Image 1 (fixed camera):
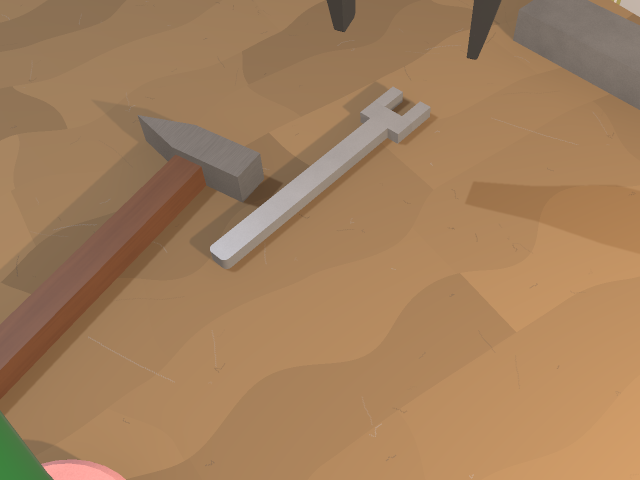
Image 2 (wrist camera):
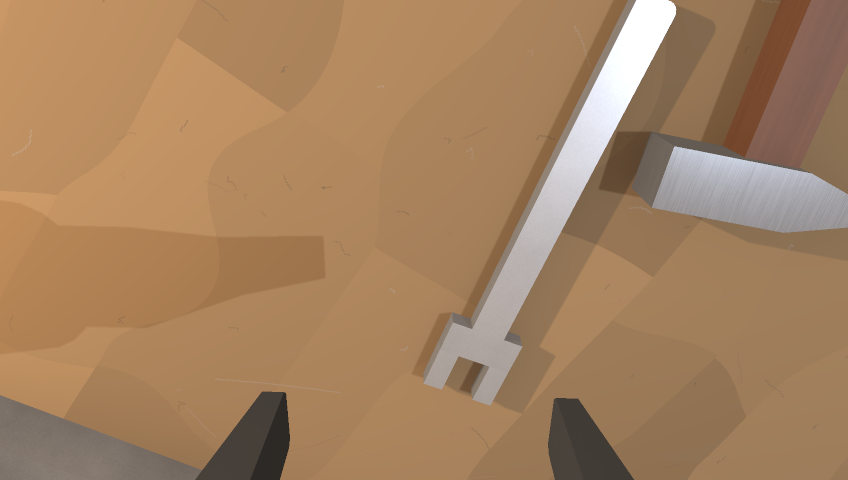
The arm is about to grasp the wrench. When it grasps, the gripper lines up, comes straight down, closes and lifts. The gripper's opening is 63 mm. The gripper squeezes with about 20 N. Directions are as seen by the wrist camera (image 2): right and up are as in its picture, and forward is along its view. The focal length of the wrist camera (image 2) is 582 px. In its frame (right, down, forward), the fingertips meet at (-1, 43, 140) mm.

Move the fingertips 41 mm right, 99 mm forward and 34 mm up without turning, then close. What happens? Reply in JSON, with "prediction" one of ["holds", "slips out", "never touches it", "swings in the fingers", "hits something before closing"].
{"prediction": "holds"}

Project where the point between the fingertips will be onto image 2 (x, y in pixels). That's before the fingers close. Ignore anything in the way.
(521, 262)

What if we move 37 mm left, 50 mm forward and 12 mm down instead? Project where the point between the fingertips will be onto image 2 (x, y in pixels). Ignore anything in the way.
(308, 409)

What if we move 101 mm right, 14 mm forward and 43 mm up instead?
(802, 238)
